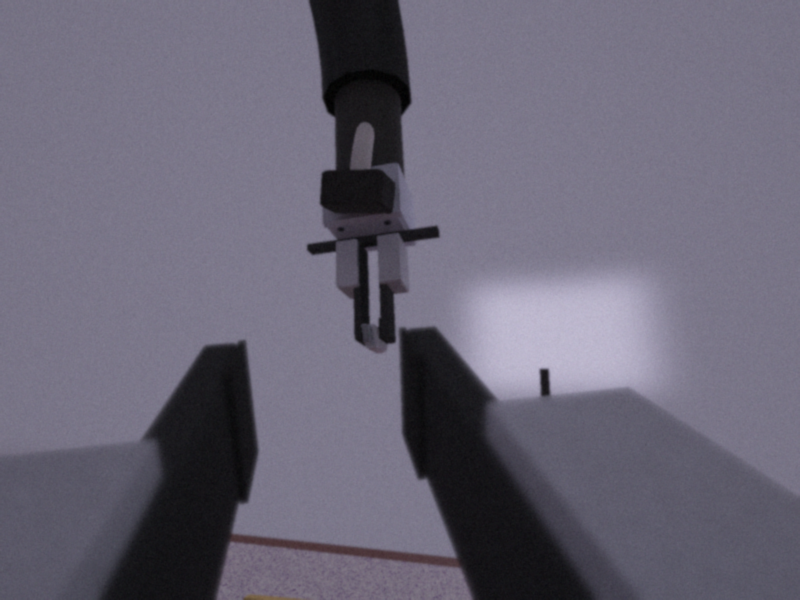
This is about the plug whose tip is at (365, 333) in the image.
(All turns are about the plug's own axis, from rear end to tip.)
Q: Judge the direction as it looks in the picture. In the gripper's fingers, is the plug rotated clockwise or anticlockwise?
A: anticlockwise
